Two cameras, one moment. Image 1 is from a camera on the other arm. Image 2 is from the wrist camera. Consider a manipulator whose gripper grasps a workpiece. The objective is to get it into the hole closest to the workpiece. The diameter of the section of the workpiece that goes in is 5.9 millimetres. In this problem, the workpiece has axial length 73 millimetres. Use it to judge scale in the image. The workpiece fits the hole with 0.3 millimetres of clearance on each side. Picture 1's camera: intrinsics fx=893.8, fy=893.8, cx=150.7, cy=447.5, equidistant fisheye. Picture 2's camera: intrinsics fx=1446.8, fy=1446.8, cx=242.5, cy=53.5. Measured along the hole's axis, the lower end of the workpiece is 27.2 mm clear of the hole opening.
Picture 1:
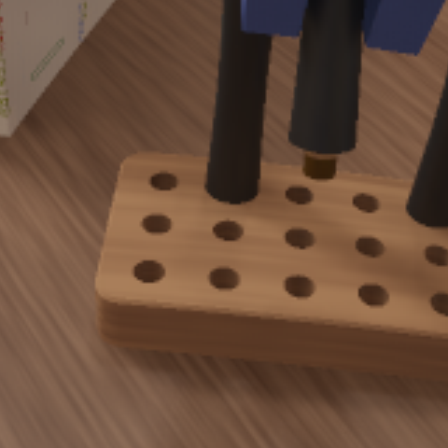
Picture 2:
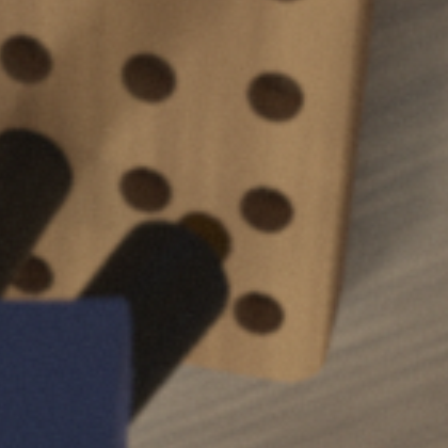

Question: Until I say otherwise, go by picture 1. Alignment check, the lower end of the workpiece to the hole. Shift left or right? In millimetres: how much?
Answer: 0 mm
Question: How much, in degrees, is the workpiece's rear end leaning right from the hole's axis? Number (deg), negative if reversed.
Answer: -4
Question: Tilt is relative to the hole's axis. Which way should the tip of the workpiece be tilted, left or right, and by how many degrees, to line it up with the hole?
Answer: Left, 4 degrees
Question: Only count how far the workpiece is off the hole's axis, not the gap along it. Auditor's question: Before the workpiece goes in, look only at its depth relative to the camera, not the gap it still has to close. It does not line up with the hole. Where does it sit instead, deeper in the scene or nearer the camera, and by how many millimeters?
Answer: Deeper in the scene, 2 mm
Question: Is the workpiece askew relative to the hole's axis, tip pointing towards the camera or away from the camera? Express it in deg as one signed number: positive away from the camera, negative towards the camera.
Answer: -13
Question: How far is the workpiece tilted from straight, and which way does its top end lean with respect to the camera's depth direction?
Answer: 13 degrees, top end away from the camera
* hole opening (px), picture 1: [299, 286]
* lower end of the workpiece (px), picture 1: [318, 173]
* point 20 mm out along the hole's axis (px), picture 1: [314, 210]
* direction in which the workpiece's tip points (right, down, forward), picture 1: [0.00, 0.74, 0.67]
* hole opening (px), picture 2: [275, 97]
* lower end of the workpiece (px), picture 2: [205, 235]
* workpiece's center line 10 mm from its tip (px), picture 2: [154, 297]
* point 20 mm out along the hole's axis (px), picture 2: [238, 195]
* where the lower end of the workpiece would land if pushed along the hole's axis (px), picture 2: [259, 96]
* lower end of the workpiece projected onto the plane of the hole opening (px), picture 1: [298, 280]
